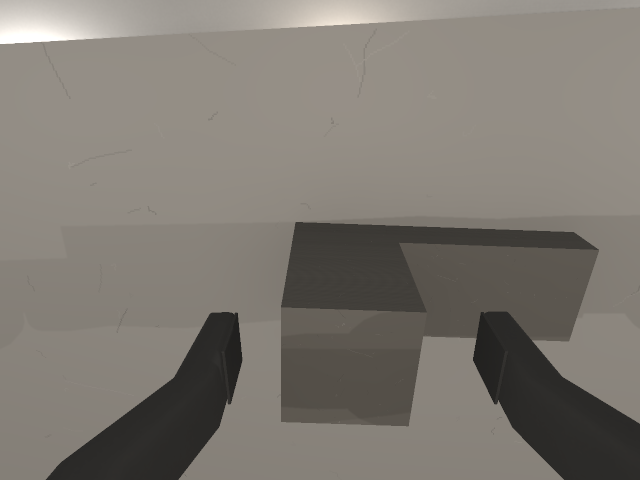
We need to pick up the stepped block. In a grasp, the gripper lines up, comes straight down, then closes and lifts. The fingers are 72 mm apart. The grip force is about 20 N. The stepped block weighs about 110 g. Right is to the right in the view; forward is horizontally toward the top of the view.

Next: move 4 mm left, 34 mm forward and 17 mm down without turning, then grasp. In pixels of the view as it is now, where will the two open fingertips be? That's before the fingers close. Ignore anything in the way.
[229, 213] and [460, 212]

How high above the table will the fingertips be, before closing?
25 mm

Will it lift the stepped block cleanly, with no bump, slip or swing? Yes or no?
No
